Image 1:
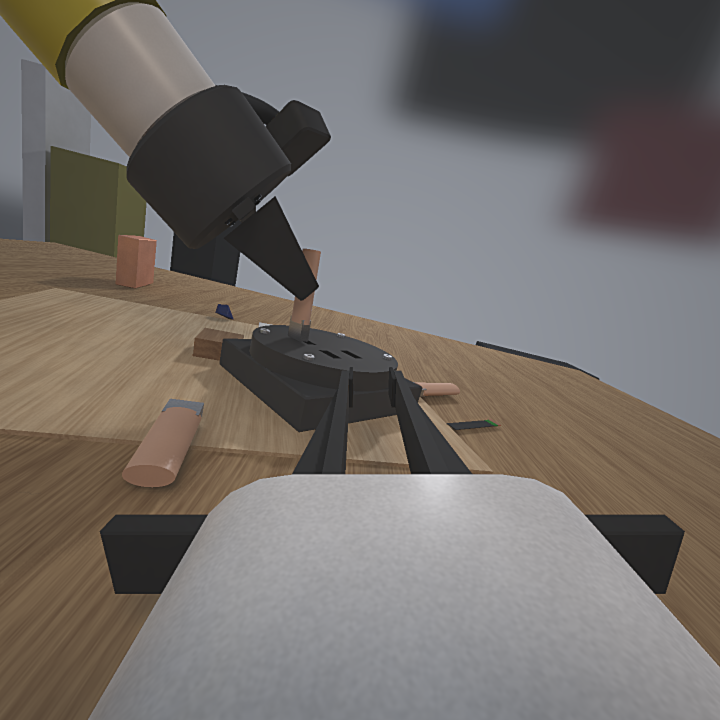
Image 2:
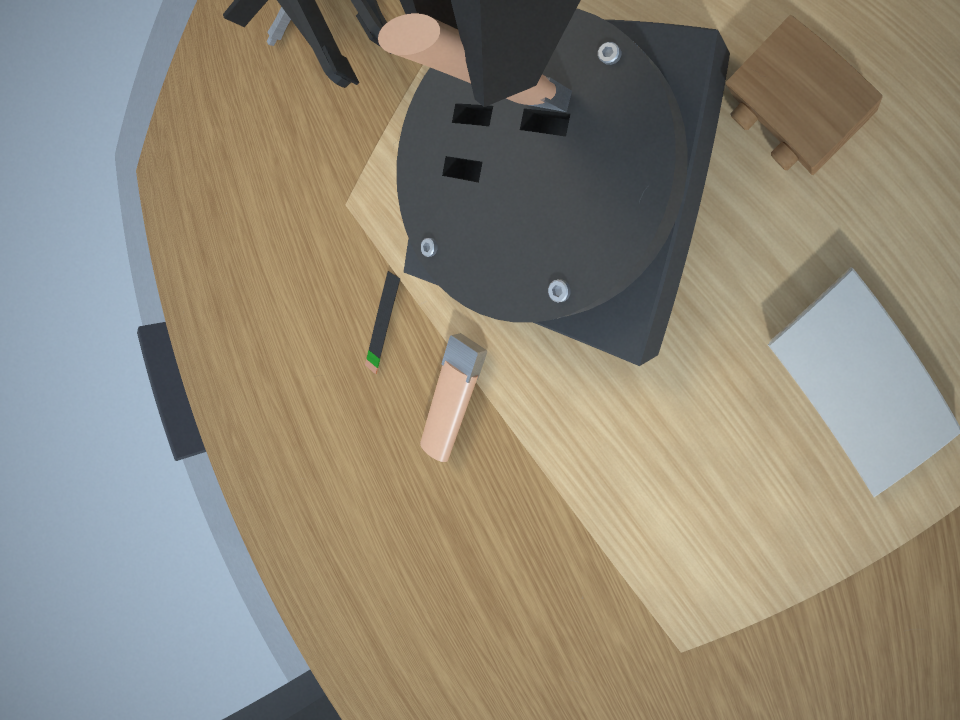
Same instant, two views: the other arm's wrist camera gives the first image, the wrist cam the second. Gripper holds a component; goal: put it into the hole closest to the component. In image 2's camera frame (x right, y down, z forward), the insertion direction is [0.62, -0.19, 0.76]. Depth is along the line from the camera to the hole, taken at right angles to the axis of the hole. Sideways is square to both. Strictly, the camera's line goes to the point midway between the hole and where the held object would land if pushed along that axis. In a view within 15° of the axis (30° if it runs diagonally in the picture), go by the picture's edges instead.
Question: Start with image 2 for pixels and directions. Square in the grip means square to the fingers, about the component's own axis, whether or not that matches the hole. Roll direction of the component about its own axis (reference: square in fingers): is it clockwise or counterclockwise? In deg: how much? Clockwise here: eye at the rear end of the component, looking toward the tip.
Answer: Counterclockwise, 25 degrees
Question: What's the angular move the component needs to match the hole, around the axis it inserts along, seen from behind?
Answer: 3 degrees counterclockwise
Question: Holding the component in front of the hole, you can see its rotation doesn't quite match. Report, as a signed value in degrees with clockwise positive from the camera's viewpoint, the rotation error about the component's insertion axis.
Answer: +3 degrees
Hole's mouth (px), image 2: (544, 121)
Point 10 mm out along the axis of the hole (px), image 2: (526, 114)
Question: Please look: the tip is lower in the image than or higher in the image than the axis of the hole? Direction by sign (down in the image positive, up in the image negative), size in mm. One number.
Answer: -7.3
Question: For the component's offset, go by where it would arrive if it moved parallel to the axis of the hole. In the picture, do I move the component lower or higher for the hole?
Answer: Move it lower in the picture.
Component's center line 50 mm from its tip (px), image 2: (442, 48)
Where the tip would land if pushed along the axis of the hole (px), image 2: (548, 99)
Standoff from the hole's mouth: 1.4 mm
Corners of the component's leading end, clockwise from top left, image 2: (527, 84), (571, 91), (566, 112), (522, 104)
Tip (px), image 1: (297, 338)
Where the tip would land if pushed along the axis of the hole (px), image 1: (297, 340)
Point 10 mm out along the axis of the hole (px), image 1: (308, 327)
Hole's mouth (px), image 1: (305, 341)
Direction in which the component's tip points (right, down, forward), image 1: [-0.19, 0.95, 0.23]
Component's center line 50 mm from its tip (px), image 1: (308, 267)
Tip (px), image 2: (546, 97)
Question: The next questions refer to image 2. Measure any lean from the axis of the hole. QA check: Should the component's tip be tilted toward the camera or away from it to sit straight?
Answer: The tip should be tilted 3° toward the camera.
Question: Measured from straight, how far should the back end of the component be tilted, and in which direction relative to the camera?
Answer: 3°, away from the camera
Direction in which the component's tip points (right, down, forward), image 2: [0.57, -0.21, 0.80]
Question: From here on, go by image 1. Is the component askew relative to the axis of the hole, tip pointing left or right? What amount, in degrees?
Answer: Right, 2 degrees
